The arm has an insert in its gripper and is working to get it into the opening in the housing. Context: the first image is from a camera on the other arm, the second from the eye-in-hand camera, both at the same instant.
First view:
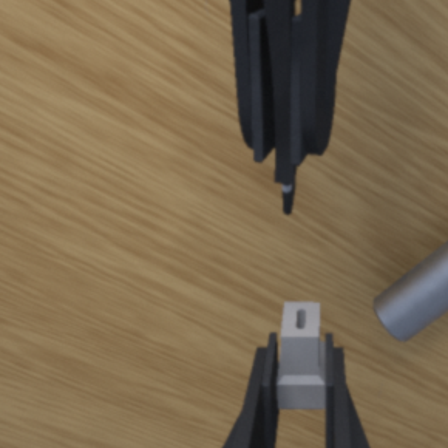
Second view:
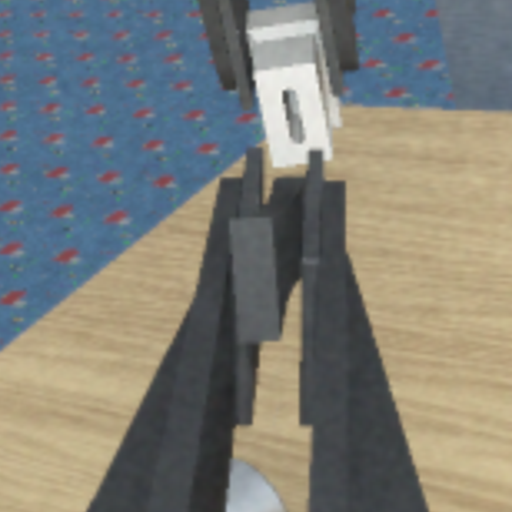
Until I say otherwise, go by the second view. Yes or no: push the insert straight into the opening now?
No. Swing the insert's tail end 6° right and 22° away from the camera, pivoting on its tip. Twist it 4° counterclockwise, as seen from its tail end. Move the insert 1.8 mm left and 0.8 mm away from the camera. Then push it straight in.

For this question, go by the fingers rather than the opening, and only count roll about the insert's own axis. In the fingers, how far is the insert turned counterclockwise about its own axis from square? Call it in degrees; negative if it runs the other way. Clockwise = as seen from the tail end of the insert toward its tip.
5

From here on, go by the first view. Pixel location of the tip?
(289, 200)

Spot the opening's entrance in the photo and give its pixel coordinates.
(301, 318)

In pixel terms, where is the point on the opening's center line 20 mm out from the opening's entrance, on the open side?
(299, 248)

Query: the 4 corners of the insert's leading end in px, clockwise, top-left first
(287, 187), (295, 187), (291, 215), (282, 214)

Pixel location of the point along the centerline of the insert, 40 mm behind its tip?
(283, 32)

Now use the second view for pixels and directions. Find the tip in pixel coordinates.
(303, 213)

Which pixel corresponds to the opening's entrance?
(293, 116)

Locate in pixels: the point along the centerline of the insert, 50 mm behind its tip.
(255, 279)

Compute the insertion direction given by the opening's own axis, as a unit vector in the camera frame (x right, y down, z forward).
[-0.02, -0.50, 0.87]

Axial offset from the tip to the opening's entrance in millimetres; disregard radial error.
32.1 mm

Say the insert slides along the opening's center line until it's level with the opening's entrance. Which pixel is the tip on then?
(305, 112)

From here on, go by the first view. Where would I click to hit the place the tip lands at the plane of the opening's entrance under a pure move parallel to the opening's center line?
(293, 319)
